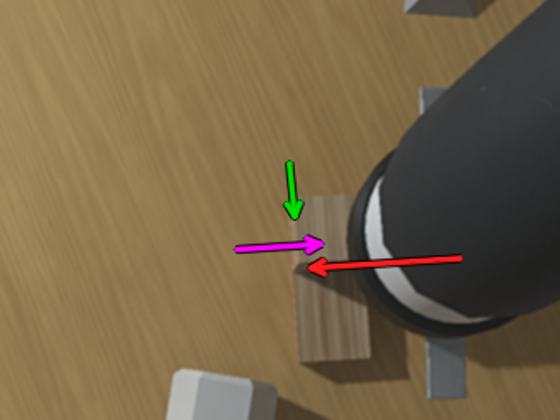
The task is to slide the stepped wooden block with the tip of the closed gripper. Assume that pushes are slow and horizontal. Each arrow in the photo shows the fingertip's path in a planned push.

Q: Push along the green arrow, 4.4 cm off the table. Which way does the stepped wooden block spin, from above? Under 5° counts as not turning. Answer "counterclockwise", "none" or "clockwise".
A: counterclockwise
